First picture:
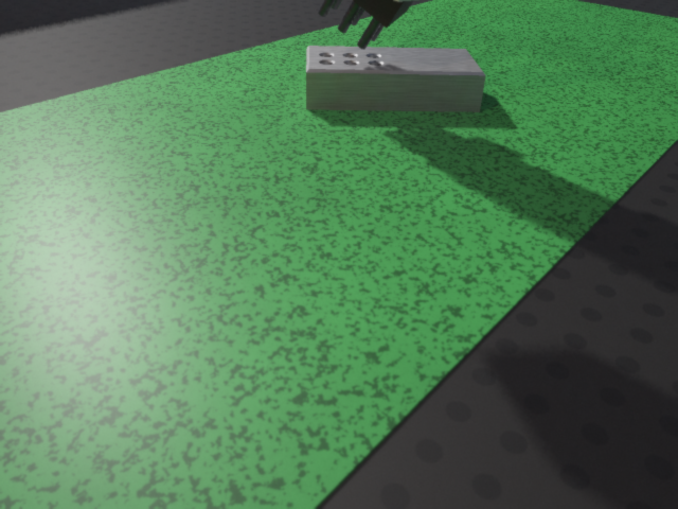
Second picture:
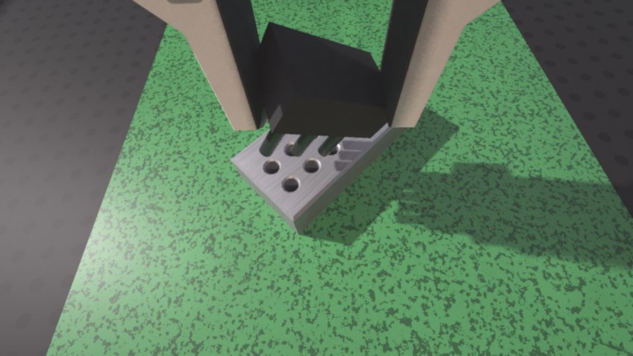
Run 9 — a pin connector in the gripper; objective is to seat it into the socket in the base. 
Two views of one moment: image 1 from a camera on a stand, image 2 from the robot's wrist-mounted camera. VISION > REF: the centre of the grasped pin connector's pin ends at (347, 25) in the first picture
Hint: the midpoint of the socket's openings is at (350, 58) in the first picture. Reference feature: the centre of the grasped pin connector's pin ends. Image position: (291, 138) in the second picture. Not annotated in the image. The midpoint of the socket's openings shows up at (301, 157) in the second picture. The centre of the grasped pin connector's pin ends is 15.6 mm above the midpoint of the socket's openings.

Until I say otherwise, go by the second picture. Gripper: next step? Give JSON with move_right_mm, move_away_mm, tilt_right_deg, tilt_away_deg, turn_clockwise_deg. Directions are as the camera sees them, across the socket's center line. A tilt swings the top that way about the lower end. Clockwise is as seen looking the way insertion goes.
{"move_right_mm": 2.4, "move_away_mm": 0.6, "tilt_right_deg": -31, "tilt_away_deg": 2, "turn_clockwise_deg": -26}
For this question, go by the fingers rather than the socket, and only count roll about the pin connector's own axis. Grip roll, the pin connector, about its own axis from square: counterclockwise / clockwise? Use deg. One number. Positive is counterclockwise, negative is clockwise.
20
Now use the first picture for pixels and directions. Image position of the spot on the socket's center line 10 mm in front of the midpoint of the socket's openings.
(351, 38)
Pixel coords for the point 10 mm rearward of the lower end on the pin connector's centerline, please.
(357, 9)
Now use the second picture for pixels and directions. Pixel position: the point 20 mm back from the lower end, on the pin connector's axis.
(317, 101)
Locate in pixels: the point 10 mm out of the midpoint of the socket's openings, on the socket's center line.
(299, 144)
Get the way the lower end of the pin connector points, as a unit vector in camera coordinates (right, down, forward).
[-0.48, 0.47, 0.74]
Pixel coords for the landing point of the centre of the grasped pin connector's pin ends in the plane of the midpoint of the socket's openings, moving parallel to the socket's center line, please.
(296, 159)
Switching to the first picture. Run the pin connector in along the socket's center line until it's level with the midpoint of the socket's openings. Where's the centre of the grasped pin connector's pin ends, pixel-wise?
(346, 58)
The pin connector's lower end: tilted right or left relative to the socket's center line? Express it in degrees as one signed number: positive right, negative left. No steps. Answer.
-26
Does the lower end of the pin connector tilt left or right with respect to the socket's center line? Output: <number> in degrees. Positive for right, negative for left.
-26
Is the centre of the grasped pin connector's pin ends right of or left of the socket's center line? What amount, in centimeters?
0.24 cm left
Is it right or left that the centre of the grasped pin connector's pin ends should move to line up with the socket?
right
